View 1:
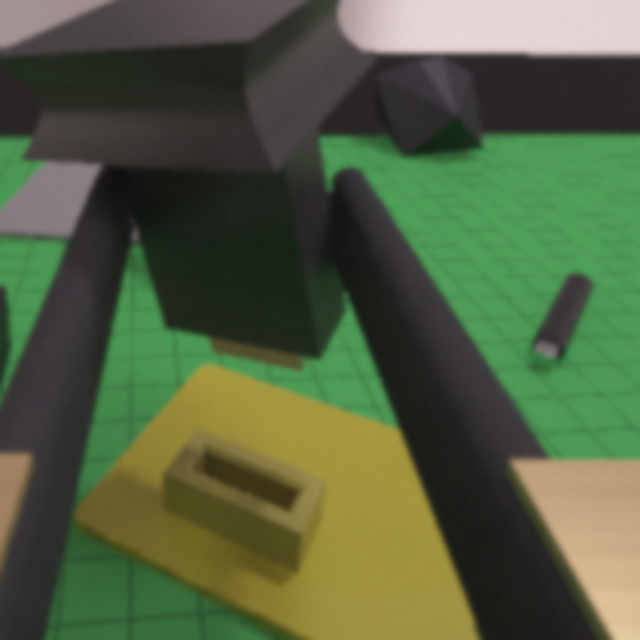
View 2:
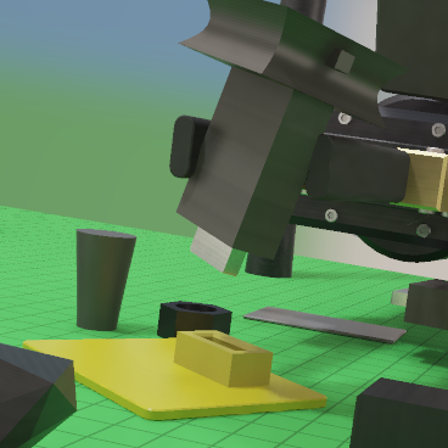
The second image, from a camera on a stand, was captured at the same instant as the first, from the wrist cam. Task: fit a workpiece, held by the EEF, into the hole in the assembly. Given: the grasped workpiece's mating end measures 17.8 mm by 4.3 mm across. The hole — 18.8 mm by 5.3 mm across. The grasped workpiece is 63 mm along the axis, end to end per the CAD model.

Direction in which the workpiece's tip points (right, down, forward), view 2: [-0.38, 0.92, 0.12]
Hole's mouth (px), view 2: (224, 341)
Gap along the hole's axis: 20.4 mm
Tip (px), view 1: (261, 354)
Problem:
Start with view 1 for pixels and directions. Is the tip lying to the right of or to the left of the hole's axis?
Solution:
Right
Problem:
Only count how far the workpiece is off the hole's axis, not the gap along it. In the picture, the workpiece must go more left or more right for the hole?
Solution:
More left
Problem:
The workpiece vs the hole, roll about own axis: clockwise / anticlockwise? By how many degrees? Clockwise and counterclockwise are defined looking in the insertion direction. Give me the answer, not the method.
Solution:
Clockwise, 2°
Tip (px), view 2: (212, 263)
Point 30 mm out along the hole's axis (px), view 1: (253, 330)
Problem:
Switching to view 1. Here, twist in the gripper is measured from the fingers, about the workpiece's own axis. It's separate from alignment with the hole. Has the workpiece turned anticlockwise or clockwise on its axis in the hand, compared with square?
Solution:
Clockwise
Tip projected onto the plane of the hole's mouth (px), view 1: (255, 446)
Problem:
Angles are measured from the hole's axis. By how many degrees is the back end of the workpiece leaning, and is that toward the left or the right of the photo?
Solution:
13°, toward the left.
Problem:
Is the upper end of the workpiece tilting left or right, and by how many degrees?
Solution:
Left, 13 degrees
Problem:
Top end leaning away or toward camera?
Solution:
toward
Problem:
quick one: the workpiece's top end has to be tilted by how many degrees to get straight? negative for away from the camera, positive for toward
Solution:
-6°
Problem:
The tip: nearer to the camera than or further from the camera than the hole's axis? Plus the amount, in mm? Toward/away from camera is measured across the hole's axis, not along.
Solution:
Further, 7.2 mm
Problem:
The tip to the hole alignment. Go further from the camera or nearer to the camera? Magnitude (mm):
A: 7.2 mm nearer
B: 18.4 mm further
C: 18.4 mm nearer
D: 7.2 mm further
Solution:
A
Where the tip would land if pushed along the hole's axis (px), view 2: (202, 343)
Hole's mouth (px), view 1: (244, 476)
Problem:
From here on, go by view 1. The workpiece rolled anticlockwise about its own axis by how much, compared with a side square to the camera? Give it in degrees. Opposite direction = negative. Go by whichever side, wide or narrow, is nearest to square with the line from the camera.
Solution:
-34
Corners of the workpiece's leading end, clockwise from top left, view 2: (190, 250), (203, 254), (235, 276), (222, 272)
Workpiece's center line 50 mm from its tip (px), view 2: (286, 75)
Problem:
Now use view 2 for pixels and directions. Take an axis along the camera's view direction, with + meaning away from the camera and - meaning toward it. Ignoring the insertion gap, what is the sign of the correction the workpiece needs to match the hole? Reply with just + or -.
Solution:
+
